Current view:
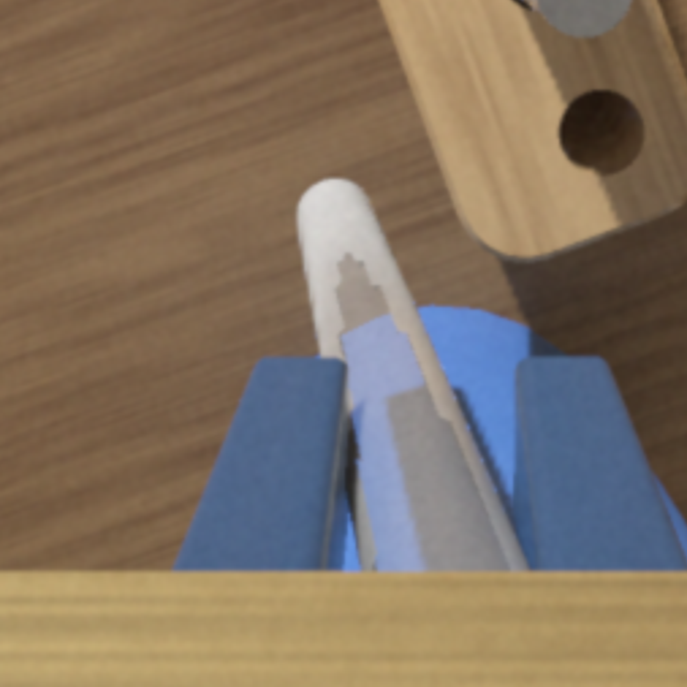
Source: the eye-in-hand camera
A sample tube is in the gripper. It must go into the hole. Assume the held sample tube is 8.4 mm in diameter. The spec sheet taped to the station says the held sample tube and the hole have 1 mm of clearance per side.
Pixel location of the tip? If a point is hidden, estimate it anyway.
(334, 216)
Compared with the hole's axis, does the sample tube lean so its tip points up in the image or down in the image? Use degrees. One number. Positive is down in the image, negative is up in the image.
-1
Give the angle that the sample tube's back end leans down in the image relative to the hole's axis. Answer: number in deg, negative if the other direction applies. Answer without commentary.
1
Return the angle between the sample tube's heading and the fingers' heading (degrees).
12
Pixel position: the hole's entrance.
(601, 132)
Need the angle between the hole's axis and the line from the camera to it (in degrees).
10
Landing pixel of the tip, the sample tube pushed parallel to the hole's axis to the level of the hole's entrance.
(344, 185)
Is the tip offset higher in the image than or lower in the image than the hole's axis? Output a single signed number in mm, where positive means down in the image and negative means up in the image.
6.3
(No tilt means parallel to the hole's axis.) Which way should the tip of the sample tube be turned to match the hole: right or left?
Right
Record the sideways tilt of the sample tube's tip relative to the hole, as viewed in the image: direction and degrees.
Left, 8°
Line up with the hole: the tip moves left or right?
right
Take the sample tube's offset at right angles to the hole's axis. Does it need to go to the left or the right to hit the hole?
right
